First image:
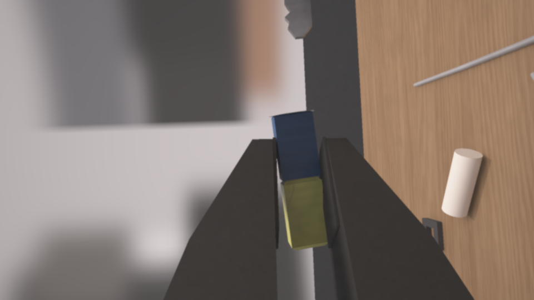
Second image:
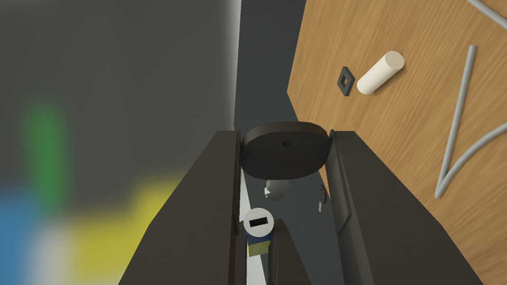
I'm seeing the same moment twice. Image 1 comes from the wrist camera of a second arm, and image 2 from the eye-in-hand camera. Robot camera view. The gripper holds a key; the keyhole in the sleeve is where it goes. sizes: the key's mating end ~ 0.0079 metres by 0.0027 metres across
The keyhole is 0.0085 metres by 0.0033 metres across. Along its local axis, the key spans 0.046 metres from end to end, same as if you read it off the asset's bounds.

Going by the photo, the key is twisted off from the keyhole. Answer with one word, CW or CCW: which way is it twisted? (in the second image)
CW

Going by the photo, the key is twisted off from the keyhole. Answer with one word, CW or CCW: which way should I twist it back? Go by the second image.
CCW

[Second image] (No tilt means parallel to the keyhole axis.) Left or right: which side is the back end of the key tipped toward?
Right

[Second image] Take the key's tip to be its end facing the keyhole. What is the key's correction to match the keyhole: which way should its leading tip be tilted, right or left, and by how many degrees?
Right, 3 degrees

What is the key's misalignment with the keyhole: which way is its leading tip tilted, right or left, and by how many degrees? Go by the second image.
Left, 3 degrees

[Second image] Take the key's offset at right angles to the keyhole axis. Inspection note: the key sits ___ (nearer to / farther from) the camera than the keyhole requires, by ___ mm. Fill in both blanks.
Farther from, 1.7 mm

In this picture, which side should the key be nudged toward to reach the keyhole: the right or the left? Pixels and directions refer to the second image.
It should be nudged toward the left.

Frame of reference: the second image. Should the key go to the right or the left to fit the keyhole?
It should go to the left.
